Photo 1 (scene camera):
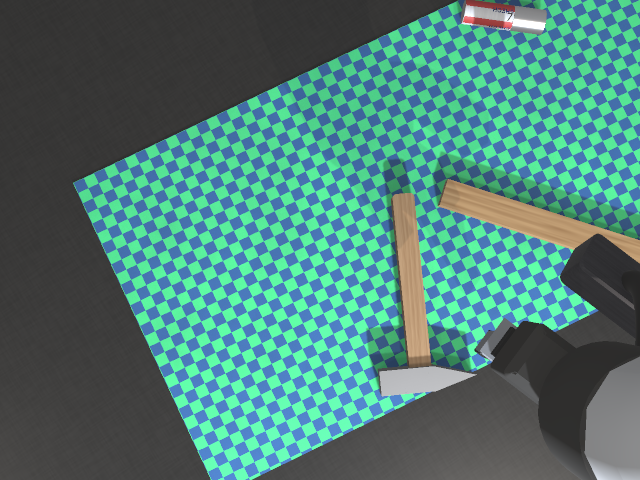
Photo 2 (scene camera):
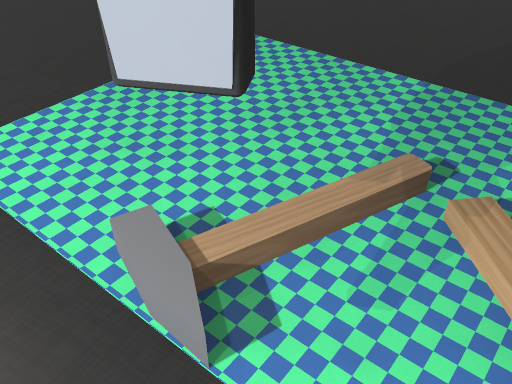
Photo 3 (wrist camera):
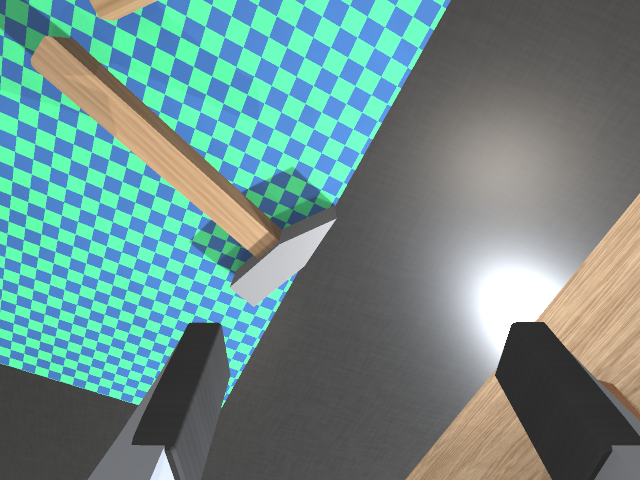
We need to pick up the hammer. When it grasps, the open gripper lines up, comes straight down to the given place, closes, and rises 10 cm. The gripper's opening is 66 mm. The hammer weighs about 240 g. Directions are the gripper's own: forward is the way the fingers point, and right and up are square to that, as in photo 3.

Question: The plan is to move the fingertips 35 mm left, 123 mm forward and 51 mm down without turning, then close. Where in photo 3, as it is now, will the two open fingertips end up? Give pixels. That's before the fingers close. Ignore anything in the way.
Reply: [228, 262] and [334, 262]

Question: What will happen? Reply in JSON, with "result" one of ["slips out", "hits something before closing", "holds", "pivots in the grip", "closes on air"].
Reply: {"result": "holds"}

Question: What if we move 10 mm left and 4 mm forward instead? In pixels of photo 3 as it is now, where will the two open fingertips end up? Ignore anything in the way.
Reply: [191, 337] and [454, 337]

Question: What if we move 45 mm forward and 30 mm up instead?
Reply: [248, 175] and [458, 174]
